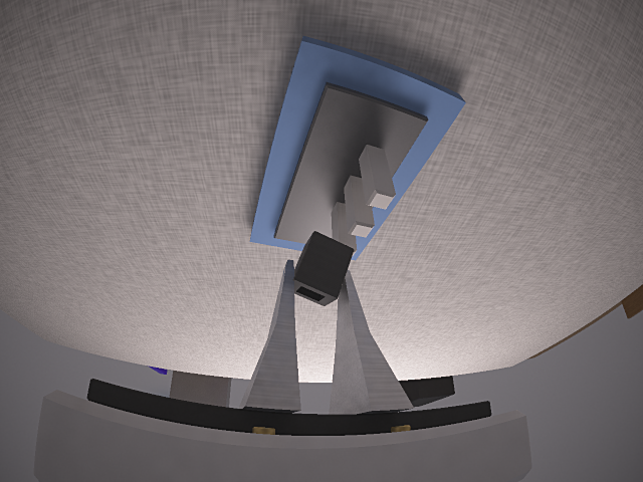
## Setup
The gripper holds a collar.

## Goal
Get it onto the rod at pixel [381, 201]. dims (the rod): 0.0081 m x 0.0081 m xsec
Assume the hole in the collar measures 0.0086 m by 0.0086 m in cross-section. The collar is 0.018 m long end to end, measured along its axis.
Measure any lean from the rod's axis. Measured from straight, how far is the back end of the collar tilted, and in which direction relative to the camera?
6°, away from the camera
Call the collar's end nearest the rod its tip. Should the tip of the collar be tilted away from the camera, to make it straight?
Yes
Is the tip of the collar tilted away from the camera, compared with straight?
No
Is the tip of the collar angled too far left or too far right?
Too far right
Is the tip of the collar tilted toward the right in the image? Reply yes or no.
yes
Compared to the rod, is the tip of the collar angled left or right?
Right.
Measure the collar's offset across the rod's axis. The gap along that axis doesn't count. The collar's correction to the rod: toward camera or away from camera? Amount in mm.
Toward camera, 9.4 mm.
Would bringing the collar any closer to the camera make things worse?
No
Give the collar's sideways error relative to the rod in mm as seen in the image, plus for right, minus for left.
-20.1 mm
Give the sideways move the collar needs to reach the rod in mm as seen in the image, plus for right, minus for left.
+20.1 mm
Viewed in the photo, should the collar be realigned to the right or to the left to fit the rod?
Right
